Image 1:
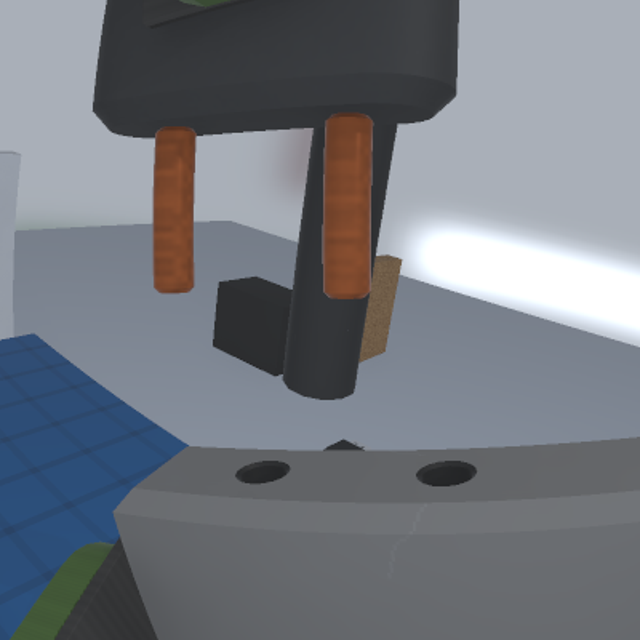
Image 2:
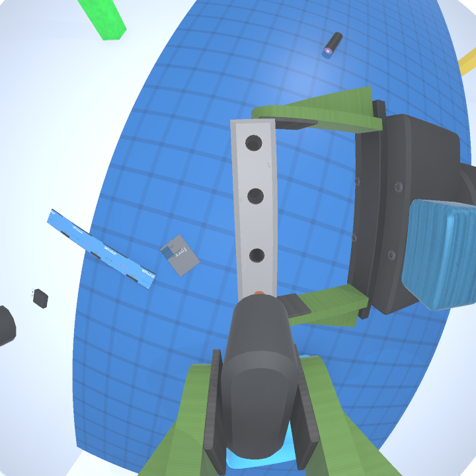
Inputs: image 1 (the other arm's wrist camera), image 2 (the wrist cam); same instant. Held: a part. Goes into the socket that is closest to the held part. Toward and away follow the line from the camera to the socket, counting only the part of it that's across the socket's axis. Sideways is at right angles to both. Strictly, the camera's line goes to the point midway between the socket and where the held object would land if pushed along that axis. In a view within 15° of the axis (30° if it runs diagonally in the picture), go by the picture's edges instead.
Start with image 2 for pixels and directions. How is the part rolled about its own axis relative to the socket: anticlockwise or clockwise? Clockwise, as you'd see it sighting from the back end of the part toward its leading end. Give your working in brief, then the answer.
Across its leading end, its midline runs from (252, 320) to (264, 321)
Matched to the socket, that would run from (252, 321) to (264, 320)
So it's rolled about 2° clockwise
So: clockwise
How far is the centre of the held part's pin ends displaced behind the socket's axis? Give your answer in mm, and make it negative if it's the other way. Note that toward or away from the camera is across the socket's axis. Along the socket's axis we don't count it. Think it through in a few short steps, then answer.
Image 2: leading end at (258, 321), socket at (257, 278)
Image 1: leading end at (254, 294), socket at (350, 474)
Let g be the gap along the axis, d the offset away from image 2's camera, and s the offset to the right in image 2
s ≈ -0.8 mm
In image 2 it looks 14.7 mm out along the axis: 0.44 g + 0.9 d + 0.01 s = 14.7
In image 1 it looks 17.6 mm out along the axis: 0.91 g + 0.11 d - 0.39 s = 17.6
Solving: g = 18.1 mm, d = 7.5 mm
So: +7.5
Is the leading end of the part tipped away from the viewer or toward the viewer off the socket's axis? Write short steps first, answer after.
If it were straight, the part would be seen about 36° from end-on
It's seen about 32° from end-on
Its back end leans 36 - 32 = 4° toward the viewer, so its leading end points away from the viewer
So: away
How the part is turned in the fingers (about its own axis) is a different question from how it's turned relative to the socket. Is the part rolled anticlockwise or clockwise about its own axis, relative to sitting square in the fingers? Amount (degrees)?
clockwise, 4°
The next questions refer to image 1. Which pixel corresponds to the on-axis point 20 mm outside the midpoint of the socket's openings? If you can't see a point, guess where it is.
(325, 269)
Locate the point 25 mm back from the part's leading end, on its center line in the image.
(263, 36)
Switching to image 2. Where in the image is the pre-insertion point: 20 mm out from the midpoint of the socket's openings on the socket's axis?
(259, 305)
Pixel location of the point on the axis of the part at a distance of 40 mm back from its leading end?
(256, 417)
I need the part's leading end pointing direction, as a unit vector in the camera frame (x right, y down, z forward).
[0.08, -0.22, 0.97]
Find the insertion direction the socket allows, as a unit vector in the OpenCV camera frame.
[0.03, -0.28, 0.96]
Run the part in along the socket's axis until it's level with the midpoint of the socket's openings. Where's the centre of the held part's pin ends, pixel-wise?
(256, 295)
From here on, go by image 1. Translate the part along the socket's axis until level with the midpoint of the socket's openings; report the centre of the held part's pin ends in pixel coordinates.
(280, 471)
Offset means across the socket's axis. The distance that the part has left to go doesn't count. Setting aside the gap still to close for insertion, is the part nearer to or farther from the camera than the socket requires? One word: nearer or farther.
farther
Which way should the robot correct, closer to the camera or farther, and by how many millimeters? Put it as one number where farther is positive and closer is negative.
-3.2 mm
